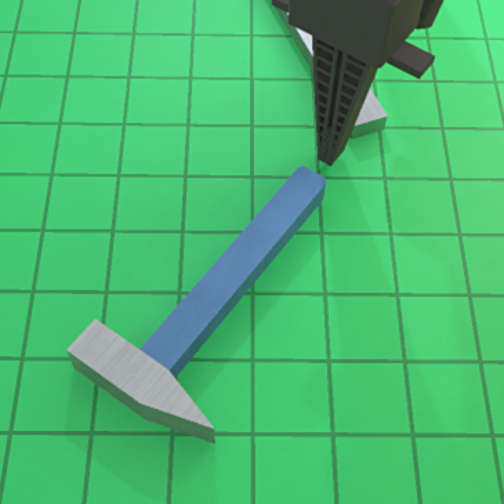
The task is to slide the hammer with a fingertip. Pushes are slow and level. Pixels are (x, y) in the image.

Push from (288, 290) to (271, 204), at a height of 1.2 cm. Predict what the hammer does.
It slides, and turns counterclockwise by about 10° (seen from above).
